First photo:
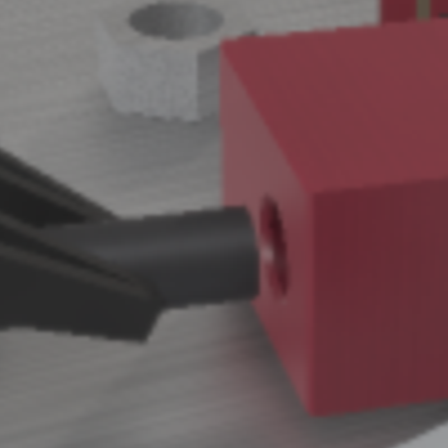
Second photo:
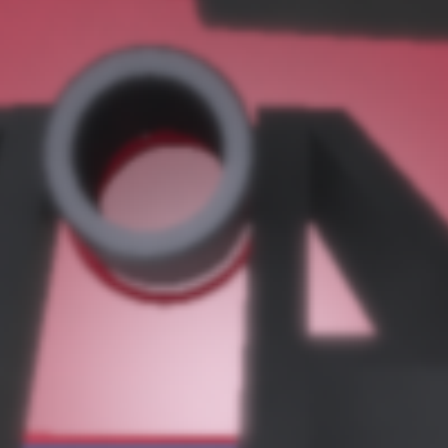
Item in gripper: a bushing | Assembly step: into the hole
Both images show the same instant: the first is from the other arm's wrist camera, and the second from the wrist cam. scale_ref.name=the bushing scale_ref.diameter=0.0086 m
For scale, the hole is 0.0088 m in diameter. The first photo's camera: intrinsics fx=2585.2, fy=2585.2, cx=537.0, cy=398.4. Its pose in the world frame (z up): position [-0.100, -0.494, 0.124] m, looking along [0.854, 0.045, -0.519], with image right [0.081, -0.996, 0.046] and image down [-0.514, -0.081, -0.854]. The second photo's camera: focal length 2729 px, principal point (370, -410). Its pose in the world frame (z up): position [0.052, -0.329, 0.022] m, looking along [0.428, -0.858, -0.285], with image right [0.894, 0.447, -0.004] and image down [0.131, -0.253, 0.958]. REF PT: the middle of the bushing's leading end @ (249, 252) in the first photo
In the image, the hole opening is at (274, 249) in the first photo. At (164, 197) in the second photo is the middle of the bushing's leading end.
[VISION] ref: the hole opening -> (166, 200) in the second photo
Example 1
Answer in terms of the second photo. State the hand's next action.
It's lined up and straight, so guide it straight in.
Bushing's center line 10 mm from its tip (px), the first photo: (139, 265)
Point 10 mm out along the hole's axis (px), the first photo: (165, 262)
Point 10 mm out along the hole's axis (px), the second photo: (161, 185)
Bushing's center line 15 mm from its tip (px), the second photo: (155, 172)
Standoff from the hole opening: 2.3 mm
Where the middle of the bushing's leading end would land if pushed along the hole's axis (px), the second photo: (165, 200)
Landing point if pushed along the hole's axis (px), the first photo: (274, 249)
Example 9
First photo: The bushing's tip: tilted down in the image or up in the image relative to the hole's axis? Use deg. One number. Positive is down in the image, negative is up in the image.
0
